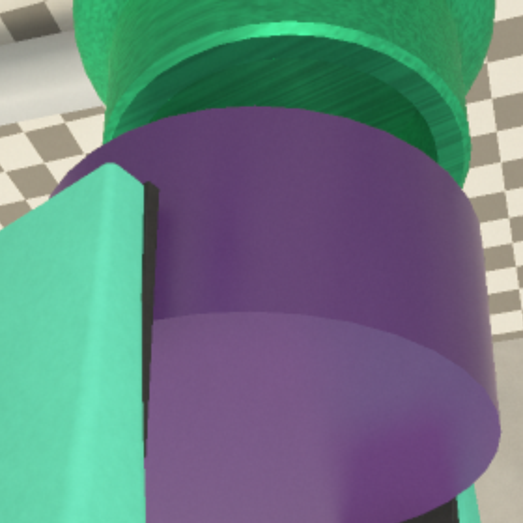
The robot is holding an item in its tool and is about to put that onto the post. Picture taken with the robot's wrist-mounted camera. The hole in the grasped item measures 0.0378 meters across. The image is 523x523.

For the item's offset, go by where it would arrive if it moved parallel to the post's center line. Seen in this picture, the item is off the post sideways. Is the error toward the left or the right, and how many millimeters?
Toward the left, 2.7 mm
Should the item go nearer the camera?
Yes
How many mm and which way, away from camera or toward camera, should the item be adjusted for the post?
1.2 mm toward the camera.
